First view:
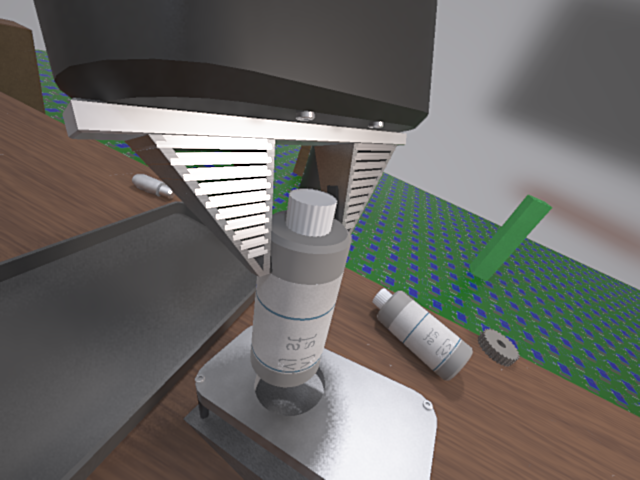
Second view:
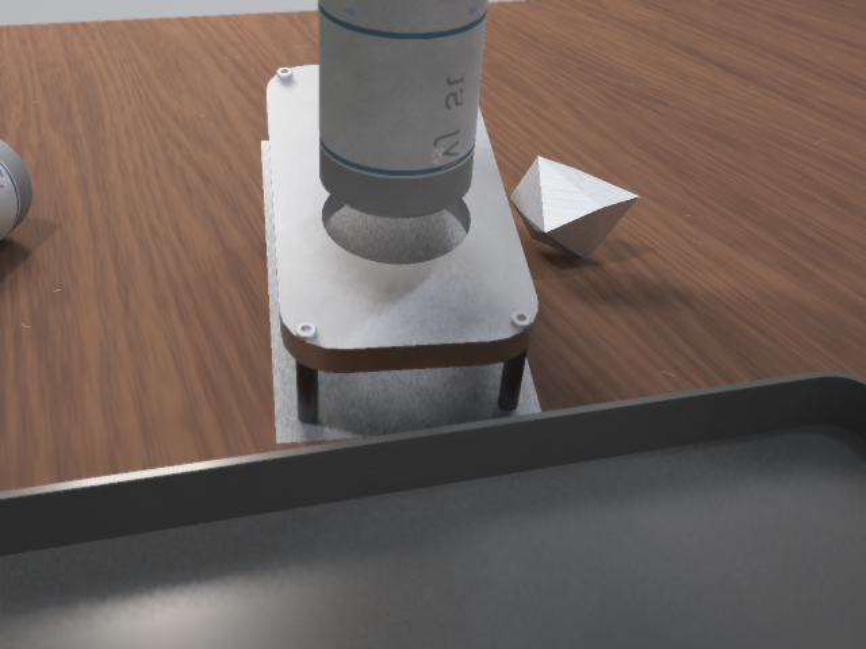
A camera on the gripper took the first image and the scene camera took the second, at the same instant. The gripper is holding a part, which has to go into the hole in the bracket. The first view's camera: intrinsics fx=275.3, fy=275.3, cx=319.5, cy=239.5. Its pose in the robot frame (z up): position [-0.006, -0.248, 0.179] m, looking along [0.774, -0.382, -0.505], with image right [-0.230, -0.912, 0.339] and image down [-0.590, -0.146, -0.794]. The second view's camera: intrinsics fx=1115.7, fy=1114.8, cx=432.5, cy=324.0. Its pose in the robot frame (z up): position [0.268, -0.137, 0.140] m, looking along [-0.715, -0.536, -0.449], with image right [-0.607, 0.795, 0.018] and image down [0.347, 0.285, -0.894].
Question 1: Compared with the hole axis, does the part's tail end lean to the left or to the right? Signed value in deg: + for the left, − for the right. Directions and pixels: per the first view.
-5
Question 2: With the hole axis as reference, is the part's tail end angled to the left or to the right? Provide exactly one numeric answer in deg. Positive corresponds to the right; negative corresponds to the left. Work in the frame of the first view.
+5
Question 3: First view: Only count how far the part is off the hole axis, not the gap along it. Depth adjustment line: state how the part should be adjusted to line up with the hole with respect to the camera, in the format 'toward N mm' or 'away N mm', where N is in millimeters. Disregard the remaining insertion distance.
toward 3.5 mm
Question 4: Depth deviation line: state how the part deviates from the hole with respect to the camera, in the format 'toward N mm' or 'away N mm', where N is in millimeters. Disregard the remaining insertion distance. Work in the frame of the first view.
away 3.5 mm
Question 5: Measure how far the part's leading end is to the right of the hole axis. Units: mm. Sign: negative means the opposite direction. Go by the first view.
-3.2
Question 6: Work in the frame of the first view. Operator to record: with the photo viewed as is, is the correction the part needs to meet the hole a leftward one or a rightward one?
Rightward
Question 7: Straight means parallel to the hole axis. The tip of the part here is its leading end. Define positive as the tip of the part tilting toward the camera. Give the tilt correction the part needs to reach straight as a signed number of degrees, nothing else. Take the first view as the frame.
4
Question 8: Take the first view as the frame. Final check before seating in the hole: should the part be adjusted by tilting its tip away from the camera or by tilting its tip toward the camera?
It should be adjusted by tilting its tip 4° toward the camera.
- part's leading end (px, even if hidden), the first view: x=285, y=357
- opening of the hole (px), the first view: x=290, y=381
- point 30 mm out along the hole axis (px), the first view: x=292, y=338
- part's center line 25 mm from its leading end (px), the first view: x=291, y=321
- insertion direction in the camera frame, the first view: [-0.08, 0.91, 0.40]
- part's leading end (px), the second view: x=395, y=182
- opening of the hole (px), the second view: x=396, y=215
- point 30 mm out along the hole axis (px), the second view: x=401, y=112
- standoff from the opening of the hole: 13.6 mm
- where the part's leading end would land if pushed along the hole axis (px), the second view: x=393, y=227
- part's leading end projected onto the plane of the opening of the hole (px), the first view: x=284, y=375
